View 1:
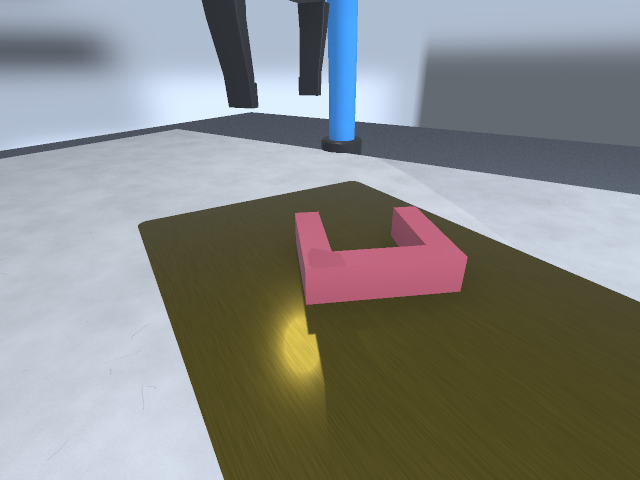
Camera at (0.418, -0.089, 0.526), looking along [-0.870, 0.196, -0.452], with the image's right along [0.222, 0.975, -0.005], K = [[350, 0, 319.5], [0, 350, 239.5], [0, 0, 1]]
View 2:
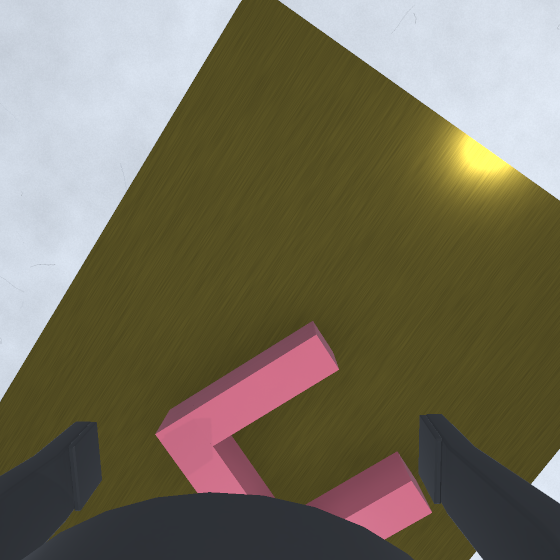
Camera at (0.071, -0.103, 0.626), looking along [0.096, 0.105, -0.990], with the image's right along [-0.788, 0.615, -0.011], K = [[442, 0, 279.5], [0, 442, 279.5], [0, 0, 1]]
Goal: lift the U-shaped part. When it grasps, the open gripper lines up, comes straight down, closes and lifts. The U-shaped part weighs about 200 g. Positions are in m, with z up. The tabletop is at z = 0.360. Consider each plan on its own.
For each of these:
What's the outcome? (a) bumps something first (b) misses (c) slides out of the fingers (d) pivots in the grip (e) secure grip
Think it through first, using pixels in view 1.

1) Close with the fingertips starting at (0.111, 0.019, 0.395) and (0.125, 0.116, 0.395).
Open fingertips: (359, 209) and (454, 206)
Their height above the table: 0.035 m
Way in: clear.
Between the pads: nothing. They close 0.003 m short of it.
Answer: b

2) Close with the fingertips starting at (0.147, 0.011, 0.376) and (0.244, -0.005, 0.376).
Open fingertips: (361, 244) and (386, 311)
Their height above the table: 0.016 m
Way in: clear.
The fingers overlap it by 0.016 m from their tips.
Width at the pads: 0.024 m
Once gripped, the pads press on it head-on.
Weight: about 200 g
Center of mass: (372, 254), 0.032 m horizontally from the middle of where it's gripped
The pads can hold that.
Answer: e

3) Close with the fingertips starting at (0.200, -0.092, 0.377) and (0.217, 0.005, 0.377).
Open fingertips: (251, 291) and (383, 286)
Their height above the table: 0.017 m
Way in: a finger hits the U-shaped part at (384, 262).
Answer: a

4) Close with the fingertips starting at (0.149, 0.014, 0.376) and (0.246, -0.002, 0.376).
Open fingertips: (365, 244) and (390, 312)
Their height above the table: 0.016 m
Way in: clear.
The fingers overlap it by 0.016 m from their tips.
Width at the pads: 0.024 m
Once gripped, the pads press on it head-on.
Weight: about 200 g
Center of mass: (372, 254), 0.032 m horizontally from the middle of where it's gripped
The pads can hold that.
Answer: e

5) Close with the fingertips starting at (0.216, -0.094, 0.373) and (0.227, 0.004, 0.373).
Open fingertips: (251, 308) and (388, 298)
Their height above the table: 0.013 m
Way in: clear.
Between the pads: nothing. They close 0.007 m to the side of it.
Answer: b

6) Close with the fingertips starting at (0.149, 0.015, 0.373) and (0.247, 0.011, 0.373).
Open fingertips: (366, 248) and (410, 315)
Their height above the table: 0.013 m
Way in: clear.
The fingers overlap it by 0.019 m from their tips.
Width at the pads: 0.024 m
Once gripped, the pads press on it head-on.
Weight: about 200 g
Center of mass: (372, 254), 0.031 m horizontally from the middle of where it's gripped
The pads can hold that.
Answer: e
